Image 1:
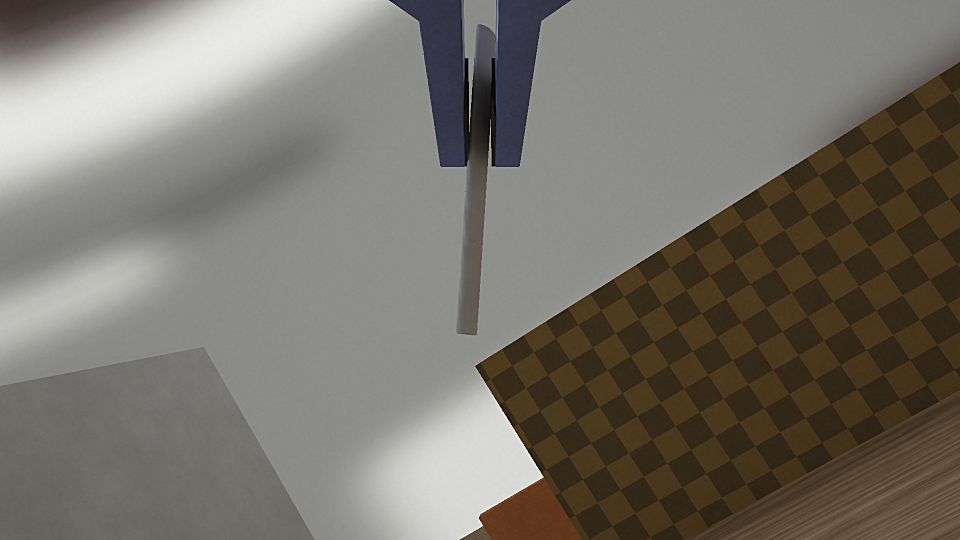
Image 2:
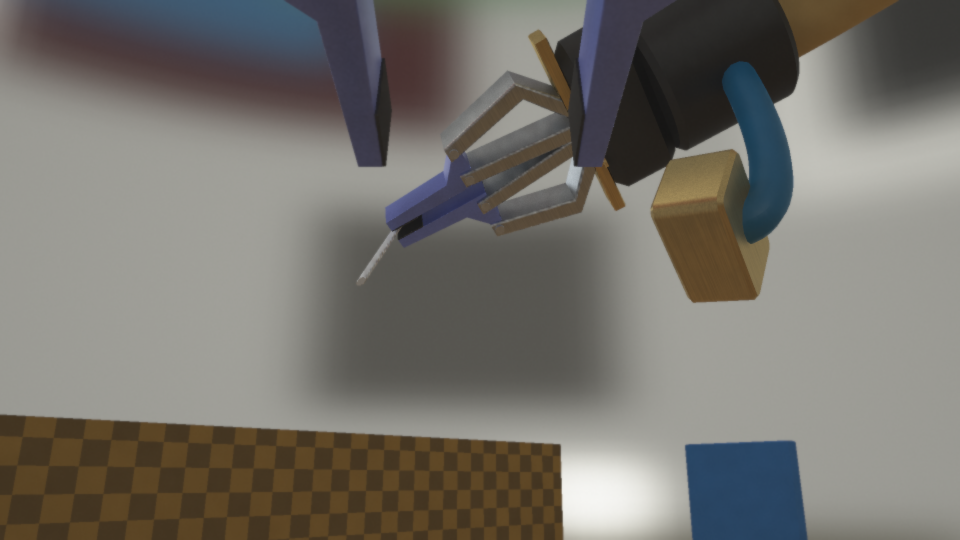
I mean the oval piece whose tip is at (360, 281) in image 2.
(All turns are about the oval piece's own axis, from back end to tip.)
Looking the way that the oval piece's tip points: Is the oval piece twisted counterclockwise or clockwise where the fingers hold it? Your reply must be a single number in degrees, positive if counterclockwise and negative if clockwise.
-23

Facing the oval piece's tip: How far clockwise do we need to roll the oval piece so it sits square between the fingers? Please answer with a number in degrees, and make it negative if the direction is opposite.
23

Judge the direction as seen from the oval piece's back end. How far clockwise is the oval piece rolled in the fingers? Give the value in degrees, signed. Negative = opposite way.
23

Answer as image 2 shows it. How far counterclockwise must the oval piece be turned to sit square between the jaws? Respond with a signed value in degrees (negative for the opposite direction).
-23
